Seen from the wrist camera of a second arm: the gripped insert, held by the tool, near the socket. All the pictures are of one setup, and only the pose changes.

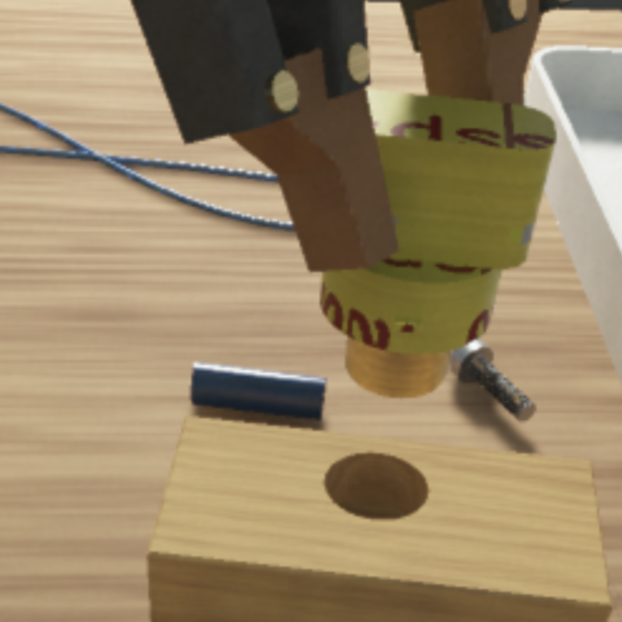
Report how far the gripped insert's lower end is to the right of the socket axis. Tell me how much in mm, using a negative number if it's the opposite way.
0.0
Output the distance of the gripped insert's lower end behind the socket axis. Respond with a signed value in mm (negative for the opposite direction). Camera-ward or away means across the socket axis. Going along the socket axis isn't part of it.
0.0
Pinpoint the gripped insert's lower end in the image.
(395, 369)

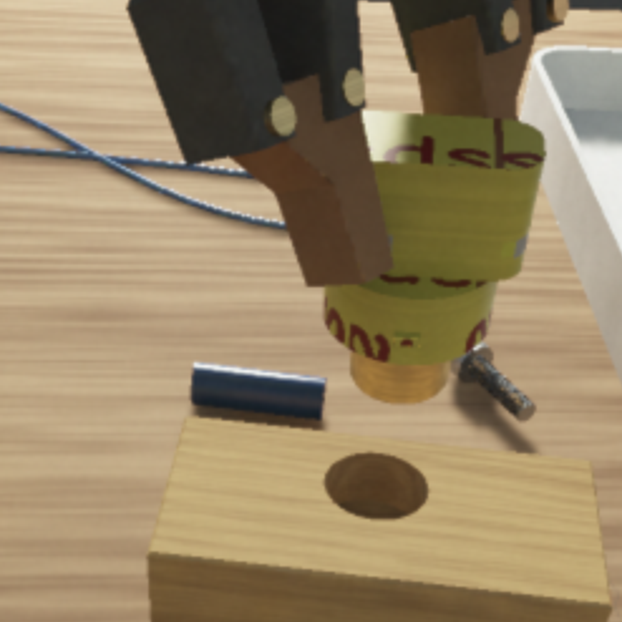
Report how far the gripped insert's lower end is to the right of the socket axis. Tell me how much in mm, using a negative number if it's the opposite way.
+0.9
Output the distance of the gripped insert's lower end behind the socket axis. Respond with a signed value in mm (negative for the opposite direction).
+5.0
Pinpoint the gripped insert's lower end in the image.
(398, 374)

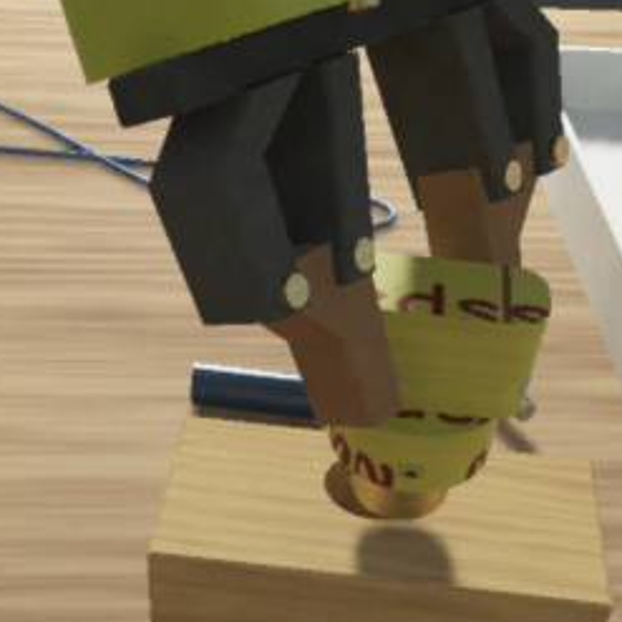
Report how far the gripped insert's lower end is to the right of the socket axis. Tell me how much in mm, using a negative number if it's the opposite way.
+4.6
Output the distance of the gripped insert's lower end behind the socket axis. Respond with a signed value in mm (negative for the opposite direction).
-6.5
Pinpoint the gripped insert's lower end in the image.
(398, 487)

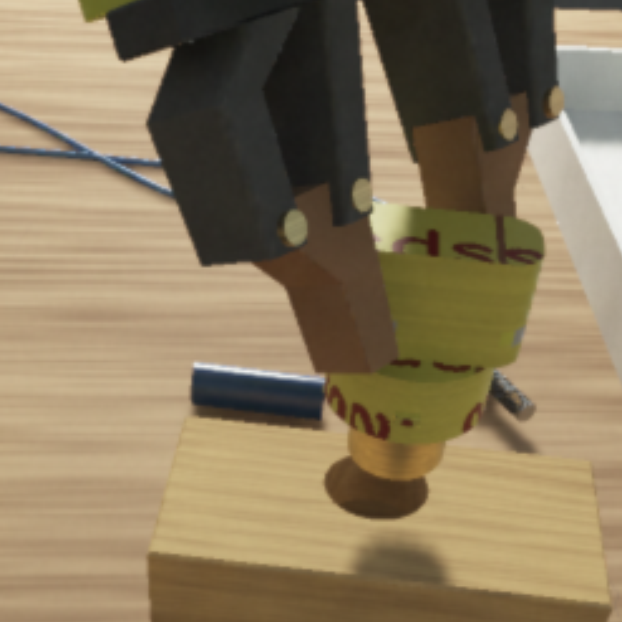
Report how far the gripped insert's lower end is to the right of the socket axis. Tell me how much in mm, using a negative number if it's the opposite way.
+2.4
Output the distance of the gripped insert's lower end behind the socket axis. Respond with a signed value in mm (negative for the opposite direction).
-1.6
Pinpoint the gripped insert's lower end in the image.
(394, 450)

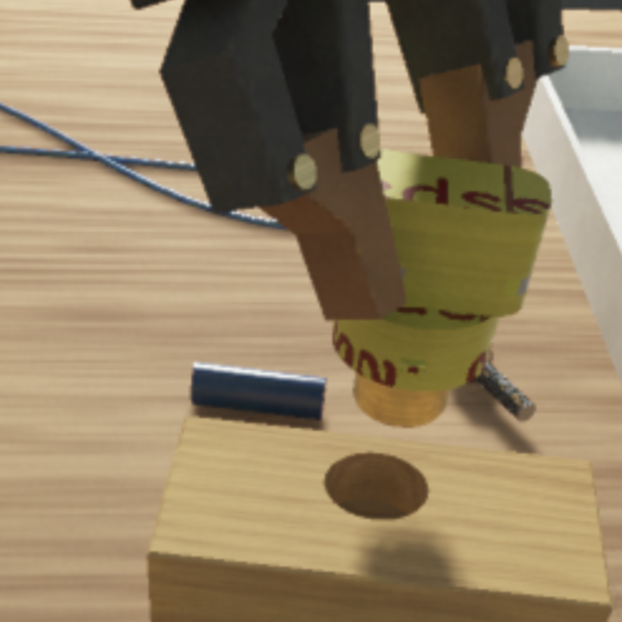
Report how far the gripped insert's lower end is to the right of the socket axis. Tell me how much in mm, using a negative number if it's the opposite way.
+1.7
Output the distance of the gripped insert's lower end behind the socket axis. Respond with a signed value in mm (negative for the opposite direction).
+10.0
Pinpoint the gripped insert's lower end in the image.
(399, 399)

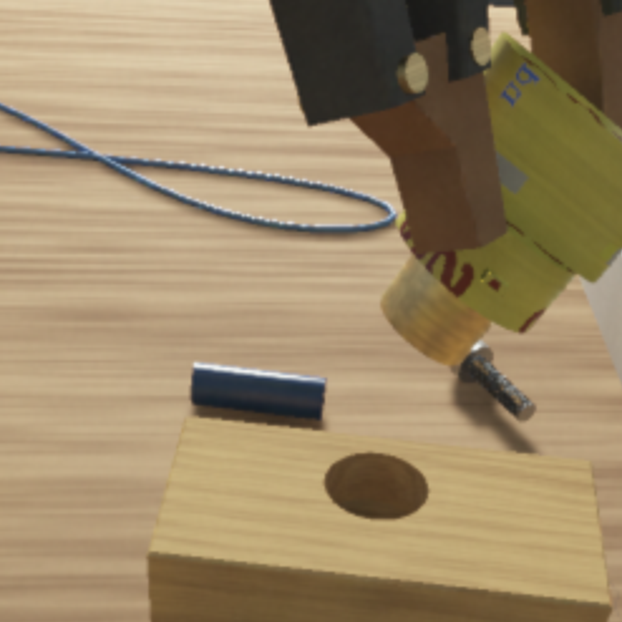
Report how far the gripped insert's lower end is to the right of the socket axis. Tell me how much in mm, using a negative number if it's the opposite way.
+3.3
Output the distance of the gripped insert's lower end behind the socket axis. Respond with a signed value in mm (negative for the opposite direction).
+4.8
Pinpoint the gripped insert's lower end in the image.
(419, 331)

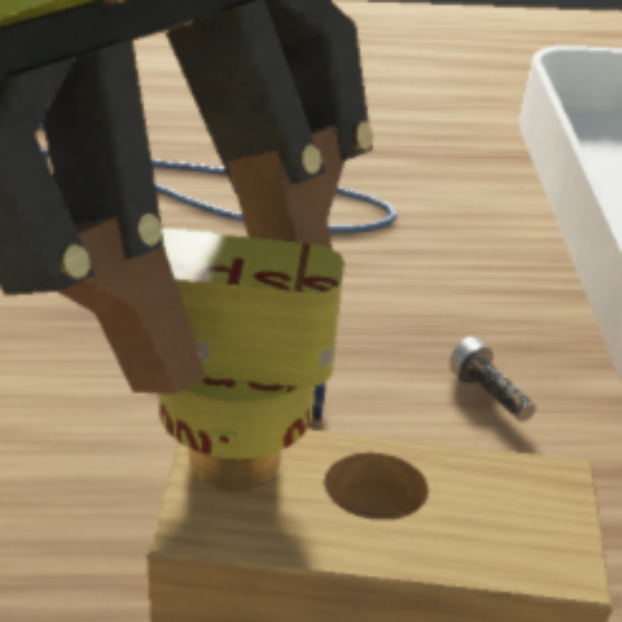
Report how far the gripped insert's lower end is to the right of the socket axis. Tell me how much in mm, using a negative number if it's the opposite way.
-29.9
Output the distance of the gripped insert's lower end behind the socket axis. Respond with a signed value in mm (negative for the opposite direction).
+2.9
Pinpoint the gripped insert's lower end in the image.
(234, 462)

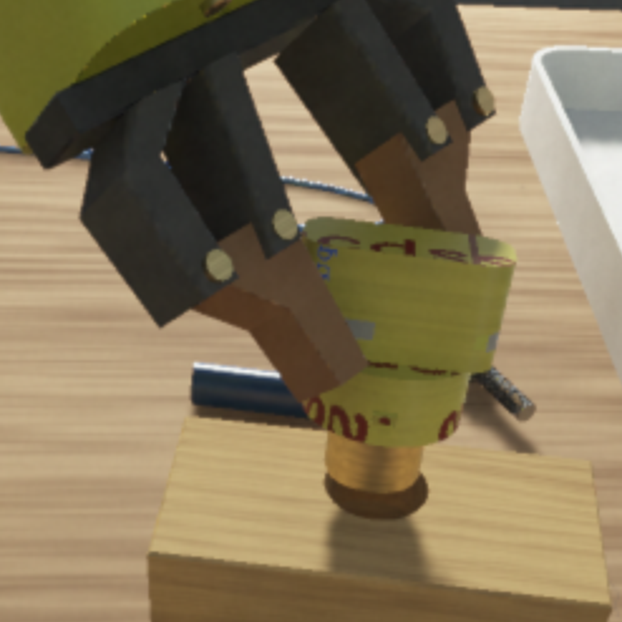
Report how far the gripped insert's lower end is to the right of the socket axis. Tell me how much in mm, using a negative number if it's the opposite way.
-1.6
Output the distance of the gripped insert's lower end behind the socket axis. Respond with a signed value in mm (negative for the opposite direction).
-3.2
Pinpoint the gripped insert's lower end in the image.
(370, 470)
